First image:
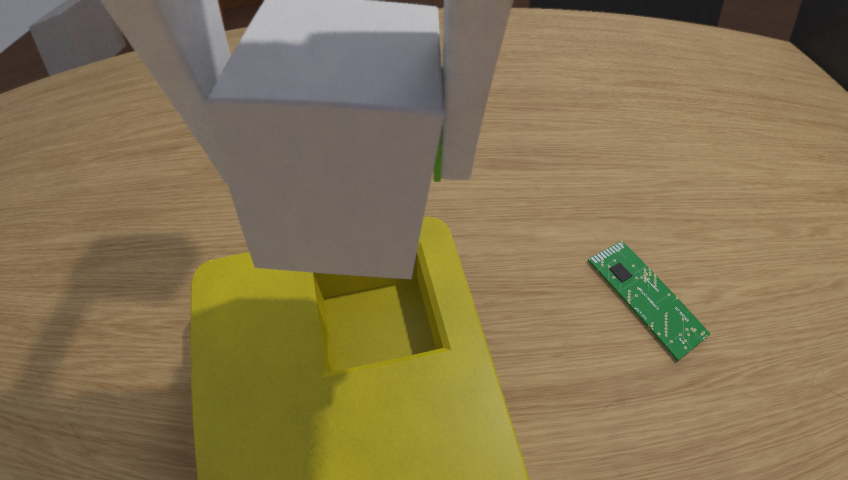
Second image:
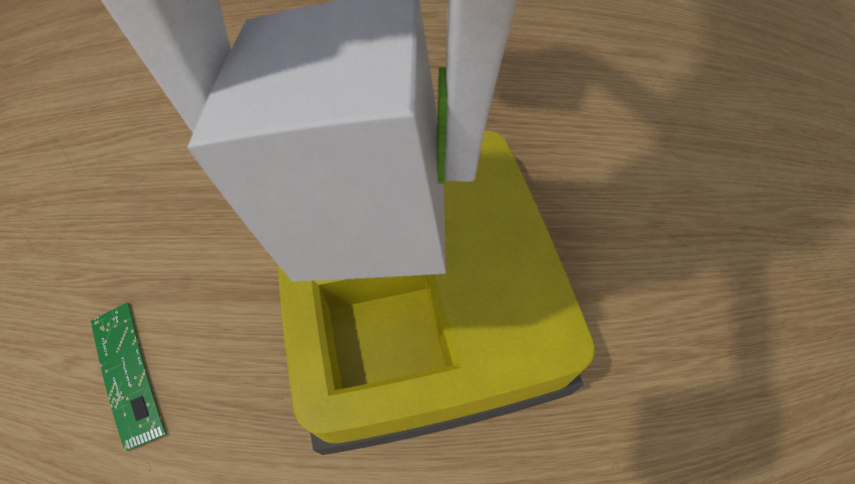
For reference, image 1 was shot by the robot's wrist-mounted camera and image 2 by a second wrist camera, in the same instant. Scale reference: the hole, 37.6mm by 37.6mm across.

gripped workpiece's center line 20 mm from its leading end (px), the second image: (347, 153)
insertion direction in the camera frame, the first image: [0.00, 0.56, 0.83]
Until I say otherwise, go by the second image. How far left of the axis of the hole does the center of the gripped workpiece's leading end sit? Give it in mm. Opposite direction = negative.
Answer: -2.7
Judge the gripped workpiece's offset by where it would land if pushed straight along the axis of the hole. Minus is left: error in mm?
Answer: 2.7 mm
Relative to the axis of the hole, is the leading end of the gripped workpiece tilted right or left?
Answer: right
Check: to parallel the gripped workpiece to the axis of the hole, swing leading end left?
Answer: yes
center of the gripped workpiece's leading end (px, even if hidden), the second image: (371, 212)
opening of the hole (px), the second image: (381, 321)
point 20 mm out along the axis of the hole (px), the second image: (375, 294)
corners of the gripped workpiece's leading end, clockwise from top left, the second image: (314, 165), (440, 153), (443, 272), (295, 280)
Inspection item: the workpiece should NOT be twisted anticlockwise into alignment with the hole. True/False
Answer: False
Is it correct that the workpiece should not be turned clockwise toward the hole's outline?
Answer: Yes
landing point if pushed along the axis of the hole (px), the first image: (366, 315)
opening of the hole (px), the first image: (373, 305)
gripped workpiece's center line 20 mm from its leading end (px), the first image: (338, 147)
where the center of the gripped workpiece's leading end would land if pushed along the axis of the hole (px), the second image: (388, 312)
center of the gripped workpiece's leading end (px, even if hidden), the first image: (340, 212)
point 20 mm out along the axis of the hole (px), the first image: (366, 276)
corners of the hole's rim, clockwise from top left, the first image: (311, 268), (416, 247), (443, 345), (325, 370)
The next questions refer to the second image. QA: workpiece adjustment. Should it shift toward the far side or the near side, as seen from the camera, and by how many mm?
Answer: Near side, 2.8 mm
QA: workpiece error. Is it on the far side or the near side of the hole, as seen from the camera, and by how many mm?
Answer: Far side, 2.8 mm
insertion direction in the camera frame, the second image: [0.00, 0.53, 0.85]
